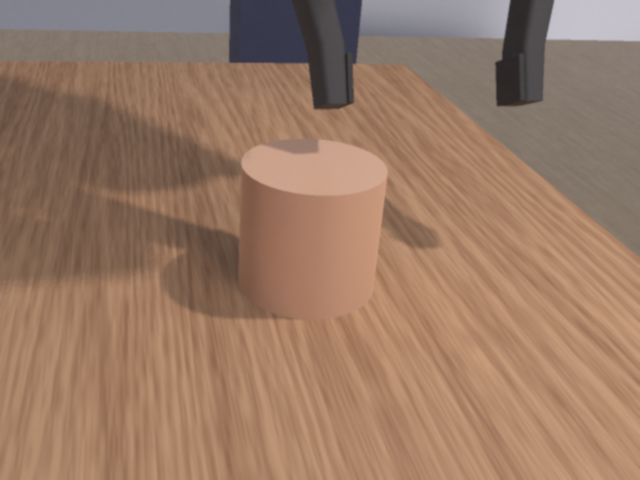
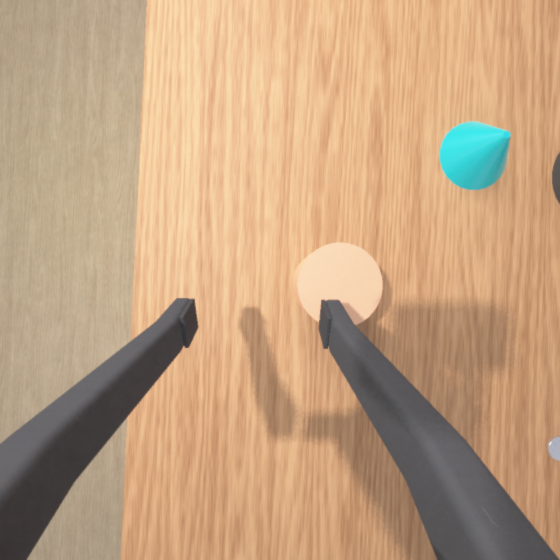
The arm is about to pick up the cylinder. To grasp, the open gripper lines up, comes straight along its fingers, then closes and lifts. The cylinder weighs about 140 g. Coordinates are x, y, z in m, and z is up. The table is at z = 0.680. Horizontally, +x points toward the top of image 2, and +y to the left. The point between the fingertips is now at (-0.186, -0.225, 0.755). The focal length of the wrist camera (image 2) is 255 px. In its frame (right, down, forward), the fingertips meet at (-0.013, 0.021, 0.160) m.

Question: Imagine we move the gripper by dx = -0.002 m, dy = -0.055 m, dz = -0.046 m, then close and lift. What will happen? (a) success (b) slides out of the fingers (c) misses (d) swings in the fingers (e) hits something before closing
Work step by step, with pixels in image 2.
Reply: Open fingertips: (282, 308) and (376, 309)
Their height above the table: 0.029 m
Way in: clear.
The fingers overlap it by 0.029 m from their tips.
Width at the pads: 0.055 m
Once gripped, the pads press on it about 25° from head-on.
Weight: about 140 g
Center of mass: (331, 284)
The pads can hold that.
Answer: a
